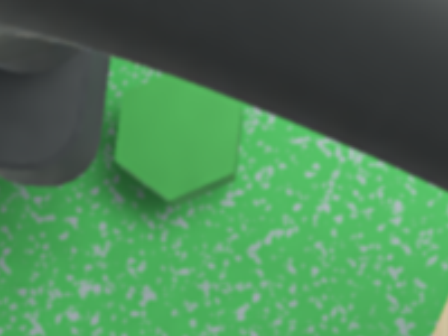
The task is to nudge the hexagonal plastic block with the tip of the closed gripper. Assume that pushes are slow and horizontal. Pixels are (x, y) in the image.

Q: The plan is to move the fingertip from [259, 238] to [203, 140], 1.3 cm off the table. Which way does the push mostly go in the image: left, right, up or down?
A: up

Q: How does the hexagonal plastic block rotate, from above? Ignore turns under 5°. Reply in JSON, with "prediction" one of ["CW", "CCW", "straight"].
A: {"prediction": "CCW"}
